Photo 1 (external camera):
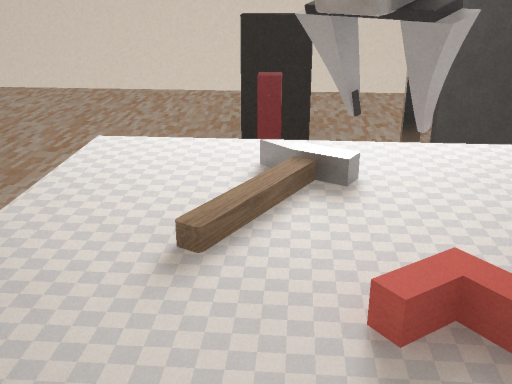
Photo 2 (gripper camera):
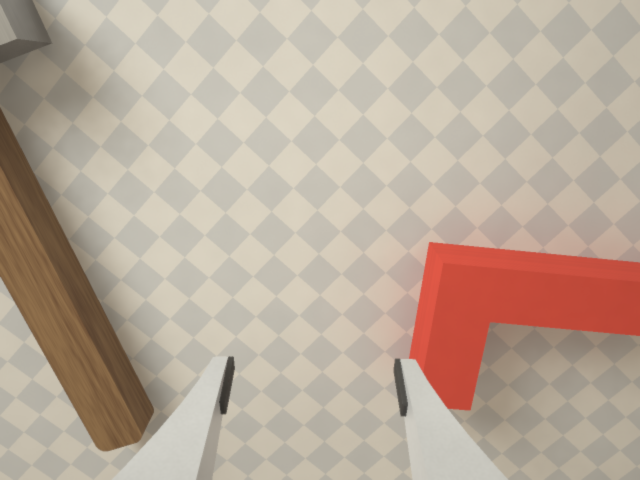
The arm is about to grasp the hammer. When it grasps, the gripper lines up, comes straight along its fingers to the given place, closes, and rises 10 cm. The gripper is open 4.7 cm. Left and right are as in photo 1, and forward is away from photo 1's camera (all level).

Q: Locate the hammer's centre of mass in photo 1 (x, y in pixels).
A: [308, 164]
